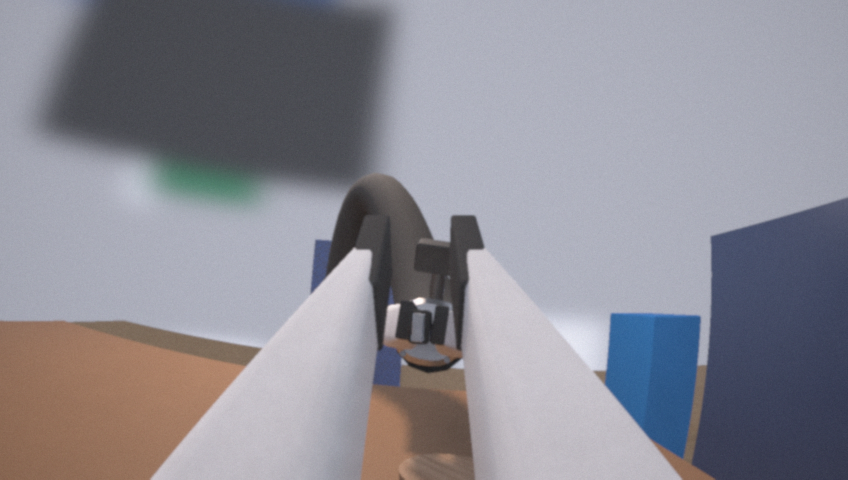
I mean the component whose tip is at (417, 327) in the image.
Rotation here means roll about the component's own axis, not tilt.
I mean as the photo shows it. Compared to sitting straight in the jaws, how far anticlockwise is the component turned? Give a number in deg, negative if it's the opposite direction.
+5

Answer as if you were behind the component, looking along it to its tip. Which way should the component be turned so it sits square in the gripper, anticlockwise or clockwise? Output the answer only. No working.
anticlockwise
